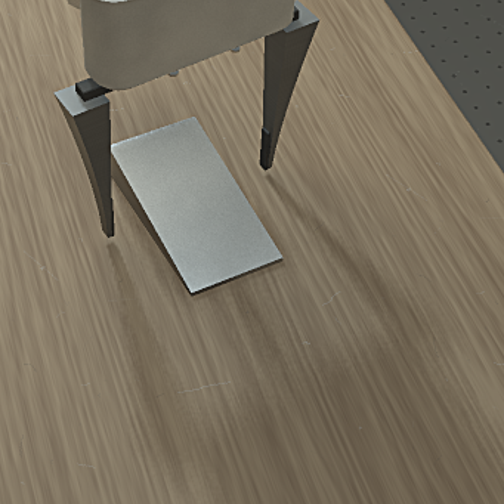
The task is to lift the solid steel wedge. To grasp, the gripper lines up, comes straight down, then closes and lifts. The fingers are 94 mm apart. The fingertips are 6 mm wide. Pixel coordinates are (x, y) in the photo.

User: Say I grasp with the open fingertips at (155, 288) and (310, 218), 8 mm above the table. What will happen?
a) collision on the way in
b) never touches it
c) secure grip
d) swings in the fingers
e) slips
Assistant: b
